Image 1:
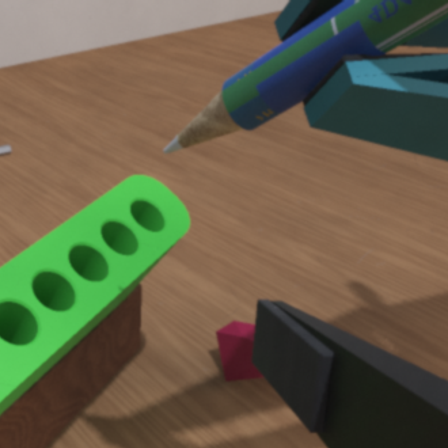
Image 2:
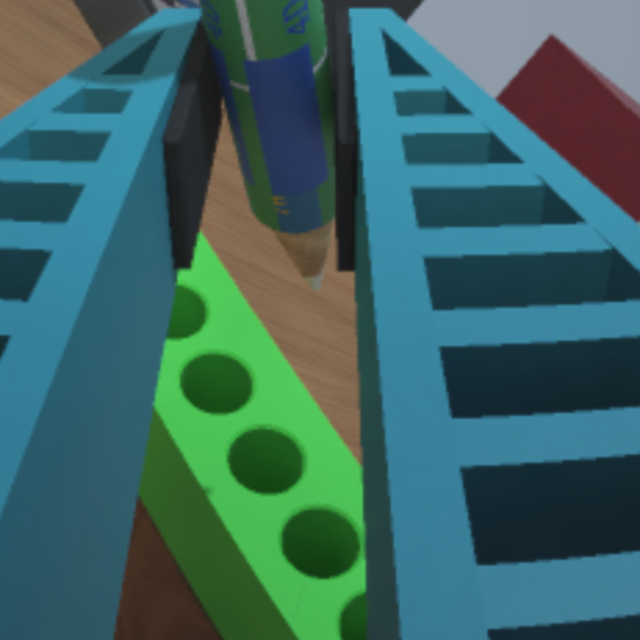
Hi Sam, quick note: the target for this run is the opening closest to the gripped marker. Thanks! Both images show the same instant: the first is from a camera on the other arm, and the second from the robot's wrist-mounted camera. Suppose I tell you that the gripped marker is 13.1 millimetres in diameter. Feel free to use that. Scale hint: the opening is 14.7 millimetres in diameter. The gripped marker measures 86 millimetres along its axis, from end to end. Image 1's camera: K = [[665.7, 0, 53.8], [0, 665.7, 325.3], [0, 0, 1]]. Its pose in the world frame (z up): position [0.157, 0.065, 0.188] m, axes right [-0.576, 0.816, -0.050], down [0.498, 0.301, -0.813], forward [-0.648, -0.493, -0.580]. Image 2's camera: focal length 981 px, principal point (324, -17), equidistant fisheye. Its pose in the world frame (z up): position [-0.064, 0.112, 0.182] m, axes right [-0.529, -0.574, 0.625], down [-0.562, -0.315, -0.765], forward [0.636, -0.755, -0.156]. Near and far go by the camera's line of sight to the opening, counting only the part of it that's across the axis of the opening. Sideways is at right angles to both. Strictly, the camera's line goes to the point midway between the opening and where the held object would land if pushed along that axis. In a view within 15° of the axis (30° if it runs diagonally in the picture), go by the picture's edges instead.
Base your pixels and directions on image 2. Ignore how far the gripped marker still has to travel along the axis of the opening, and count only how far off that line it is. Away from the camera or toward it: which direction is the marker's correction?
Toward the camera.

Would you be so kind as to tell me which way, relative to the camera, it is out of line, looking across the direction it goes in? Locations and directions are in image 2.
Away from the camera

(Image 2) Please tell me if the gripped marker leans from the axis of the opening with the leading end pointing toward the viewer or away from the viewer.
Away

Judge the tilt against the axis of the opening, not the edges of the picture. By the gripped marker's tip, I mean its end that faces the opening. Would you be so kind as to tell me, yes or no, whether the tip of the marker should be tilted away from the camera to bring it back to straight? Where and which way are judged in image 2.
No

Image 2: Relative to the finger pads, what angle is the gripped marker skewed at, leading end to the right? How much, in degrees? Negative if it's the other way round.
5.3

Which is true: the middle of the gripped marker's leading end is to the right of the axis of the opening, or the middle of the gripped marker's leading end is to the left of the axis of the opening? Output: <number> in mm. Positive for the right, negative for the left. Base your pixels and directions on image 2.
-1

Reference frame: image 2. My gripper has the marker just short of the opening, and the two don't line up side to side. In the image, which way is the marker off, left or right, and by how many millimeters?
Left, 1 mm

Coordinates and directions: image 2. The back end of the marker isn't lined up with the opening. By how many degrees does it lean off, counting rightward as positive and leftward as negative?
-14.3°

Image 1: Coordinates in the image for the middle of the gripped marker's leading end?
(165, 151)

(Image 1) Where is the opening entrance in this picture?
(89, 261)

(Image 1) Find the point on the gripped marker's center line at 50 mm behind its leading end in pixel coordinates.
(339, 43)

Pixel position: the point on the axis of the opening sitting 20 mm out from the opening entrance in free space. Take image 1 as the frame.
(120, 223)

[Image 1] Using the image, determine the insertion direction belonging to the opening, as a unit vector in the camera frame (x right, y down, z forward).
[-0.42, 0.51, 0.76]

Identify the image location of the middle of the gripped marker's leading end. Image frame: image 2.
(315, 287)

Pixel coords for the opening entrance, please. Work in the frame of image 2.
(266, 459)

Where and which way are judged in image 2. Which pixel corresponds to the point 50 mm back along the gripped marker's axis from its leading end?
(272, 64)

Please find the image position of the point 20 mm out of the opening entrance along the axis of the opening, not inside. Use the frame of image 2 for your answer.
(283, 408)

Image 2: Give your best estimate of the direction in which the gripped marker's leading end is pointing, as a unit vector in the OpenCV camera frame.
[0.09, 0.75, 0.66]

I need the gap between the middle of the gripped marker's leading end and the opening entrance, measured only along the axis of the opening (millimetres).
51 mm

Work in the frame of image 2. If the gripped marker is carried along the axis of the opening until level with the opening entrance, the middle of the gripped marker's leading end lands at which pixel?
(265, 441)

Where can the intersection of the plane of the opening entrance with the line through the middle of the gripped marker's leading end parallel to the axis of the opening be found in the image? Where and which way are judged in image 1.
(79, 262)

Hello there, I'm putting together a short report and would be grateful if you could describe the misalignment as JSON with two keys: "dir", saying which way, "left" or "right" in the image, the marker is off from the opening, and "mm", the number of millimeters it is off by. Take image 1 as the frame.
{"dir": "left", "mm": 2}

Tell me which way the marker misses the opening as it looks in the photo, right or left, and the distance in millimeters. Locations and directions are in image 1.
Left, 2 millimeters
